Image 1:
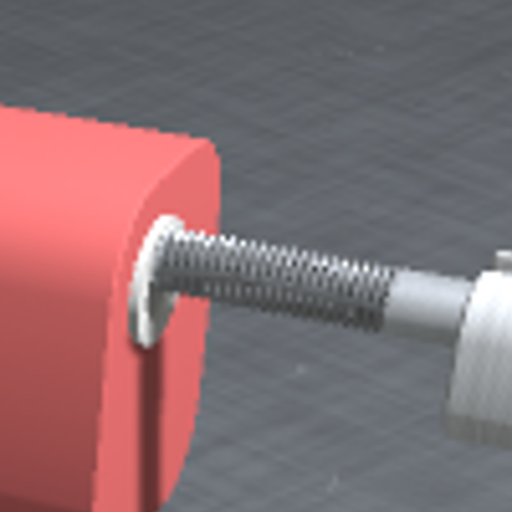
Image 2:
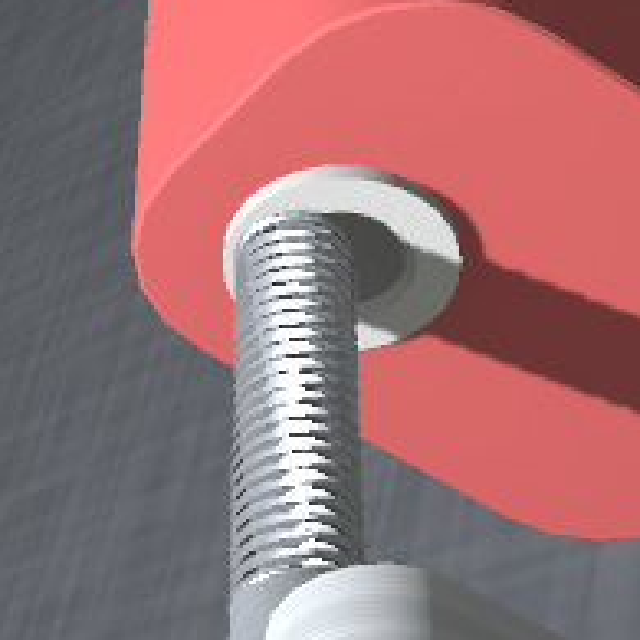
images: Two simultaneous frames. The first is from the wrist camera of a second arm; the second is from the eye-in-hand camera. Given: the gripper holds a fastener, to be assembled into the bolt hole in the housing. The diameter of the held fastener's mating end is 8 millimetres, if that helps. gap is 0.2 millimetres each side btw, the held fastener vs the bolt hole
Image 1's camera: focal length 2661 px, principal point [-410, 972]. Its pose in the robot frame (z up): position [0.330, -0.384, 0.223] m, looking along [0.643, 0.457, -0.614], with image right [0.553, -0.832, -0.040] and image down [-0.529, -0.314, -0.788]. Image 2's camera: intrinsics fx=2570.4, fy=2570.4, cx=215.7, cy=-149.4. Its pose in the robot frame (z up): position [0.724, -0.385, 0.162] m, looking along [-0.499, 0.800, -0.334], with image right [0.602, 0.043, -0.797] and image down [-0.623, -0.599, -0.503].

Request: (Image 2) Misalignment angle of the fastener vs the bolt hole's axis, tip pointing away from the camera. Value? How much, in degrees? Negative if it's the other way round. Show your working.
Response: If it were straight, the fastener would be seen about 44° from end-on
It's seen about 44° from end-on
Its rear end leans 44 - 44 = 0°
Final answer: 0

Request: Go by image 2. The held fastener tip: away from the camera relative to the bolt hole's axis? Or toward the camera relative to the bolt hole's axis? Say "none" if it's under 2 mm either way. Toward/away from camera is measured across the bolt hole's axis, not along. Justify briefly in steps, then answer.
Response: Image 2: tip at [294, 252], bolt hole at [341, 266]
Image 1: tip at [163, 258], bolt hole at [162, 281]
Let g be the gap along the axis, d the offset away from image 2's camera, and s the offset to the right in image 2
s ≈ -3.1 mm
In image 2 it looks -1.0 mm out along the axis: 0.7 g + 0.72 d + 0.01 s = -1.0
In image 1 it looks -0.5 mm out along the axis: 0.95 g - 0.14 d + 0.28 s = -0.5
Solving: g = 0.2 mm, d = -1.5 mm
Final answer: none
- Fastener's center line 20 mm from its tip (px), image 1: [321, 288]
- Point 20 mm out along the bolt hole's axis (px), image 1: [318, 311]
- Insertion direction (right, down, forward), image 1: [-0.85, -0.29, 0.43]
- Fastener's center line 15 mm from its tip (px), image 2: [296, 425]
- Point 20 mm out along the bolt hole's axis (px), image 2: [348, 502]
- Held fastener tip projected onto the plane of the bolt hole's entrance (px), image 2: [294, 250]
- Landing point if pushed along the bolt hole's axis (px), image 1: [162, 258]

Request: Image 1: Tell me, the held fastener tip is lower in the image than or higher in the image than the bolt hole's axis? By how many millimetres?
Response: 2.7 mm higher
